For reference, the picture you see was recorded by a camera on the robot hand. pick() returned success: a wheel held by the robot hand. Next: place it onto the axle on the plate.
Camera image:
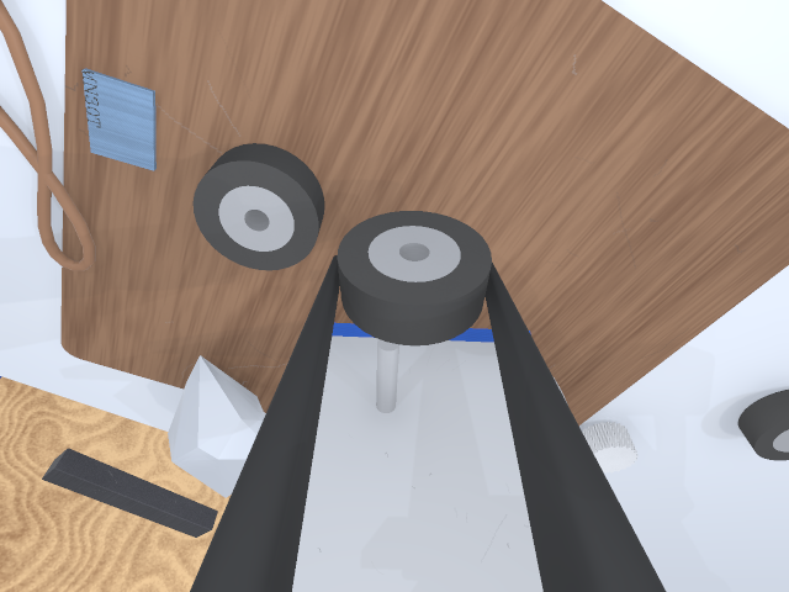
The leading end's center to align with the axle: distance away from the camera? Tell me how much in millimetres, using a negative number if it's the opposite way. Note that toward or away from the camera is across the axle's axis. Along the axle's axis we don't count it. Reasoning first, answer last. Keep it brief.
Leading end at [412, 293], axle at [388, 342]
Gap along the axis ≈ 23.8 mm
Pushed straight on, it lands at [408, 342]
Its miss has a component of 1.9 px away from the camera
Scale that way ≈ 1.87 px/mm
Offset = 1.9 / 1.87 = 1.0 mm
=> -1.0
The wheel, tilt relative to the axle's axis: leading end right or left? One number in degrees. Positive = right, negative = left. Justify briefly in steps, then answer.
Leading end at [412, 293]
10 mm back along its center line: [413, 271]
If it were straight, that would be at [414, 270]
The difference has a component of 0.7 px left
At about 3.0 px/mm, that's 0.7 / 3.0 = 0.2 mm
Its tail end leans asin(0.2 / 10) = 1° that way, so its leading end points right
=> 1
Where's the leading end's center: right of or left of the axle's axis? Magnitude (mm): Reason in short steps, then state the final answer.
Leading end at [412, 293], axle at [388, 342]
Gap along the axis ≈ 23.8 mm
Pushed straight on, it lands at [408, 342]
Its miss has a component of 19.6 px right
Scale that way ≈ 2.62 px/mm
Offset = 19.6 / 2.62 = 7.5 mm
=> 7.5 mm right
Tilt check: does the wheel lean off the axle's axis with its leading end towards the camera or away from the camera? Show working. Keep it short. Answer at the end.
Leading end at [412, 293]
10 mm back along its center line: [413, 271]
If it were straight, that would be at [414, 270]
The difference has a component of 1.1 px towards the camera
At about 1.76 px/mm, that's 1.1 / 1.76 = 0.6 mm
Its tail end leans asin(0.6 / 10) = 3° that way, so its leading end points away from the camera
=> away
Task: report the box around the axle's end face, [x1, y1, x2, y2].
[377, 335, 399, 350]
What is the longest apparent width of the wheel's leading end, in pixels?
142
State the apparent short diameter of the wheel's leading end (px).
96
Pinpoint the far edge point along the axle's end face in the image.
[389, 335]
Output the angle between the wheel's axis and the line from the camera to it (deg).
48
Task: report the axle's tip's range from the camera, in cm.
17.0 cm
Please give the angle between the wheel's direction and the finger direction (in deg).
86
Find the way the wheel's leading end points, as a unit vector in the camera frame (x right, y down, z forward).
[-0.01, 0.73, 0.68]
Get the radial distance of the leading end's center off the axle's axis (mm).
7.5
